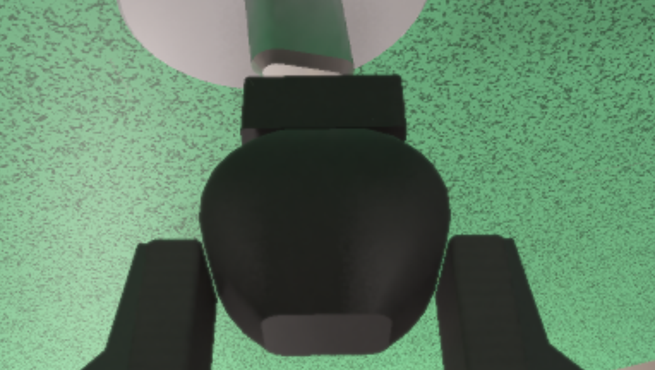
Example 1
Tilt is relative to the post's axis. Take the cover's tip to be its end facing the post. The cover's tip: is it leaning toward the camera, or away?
away
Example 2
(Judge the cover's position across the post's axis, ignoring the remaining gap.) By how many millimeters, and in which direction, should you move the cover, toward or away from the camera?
5.1 mm away from the camera
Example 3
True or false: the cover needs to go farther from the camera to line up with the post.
True
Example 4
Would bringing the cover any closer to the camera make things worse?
Yes
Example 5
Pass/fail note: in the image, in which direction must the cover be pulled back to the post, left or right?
Left
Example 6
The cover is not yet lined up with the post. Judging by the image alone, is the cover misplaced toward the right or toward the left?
Toward the right
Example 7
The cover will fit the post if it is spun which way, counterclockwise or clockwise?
clockwise
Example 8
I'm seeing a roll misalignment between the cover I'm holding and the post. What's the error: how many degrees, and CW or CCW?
23° CCW
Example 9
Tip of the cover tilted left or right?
Right
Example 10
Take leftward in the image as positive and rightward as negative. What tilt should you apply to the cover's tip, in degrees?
6°
